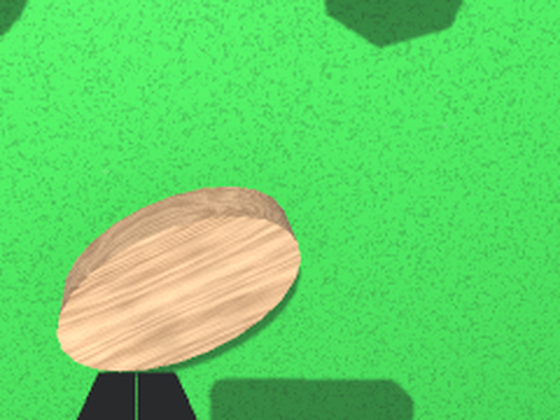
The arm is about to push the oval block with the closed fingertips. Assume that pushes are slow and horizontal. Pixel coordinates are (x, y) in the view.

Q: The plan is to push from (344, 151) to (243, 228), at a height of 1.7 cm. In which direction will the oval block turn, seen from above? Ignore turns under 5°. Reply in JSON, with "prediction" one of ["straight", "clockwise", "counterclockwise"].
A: {"prediction": "straight"}
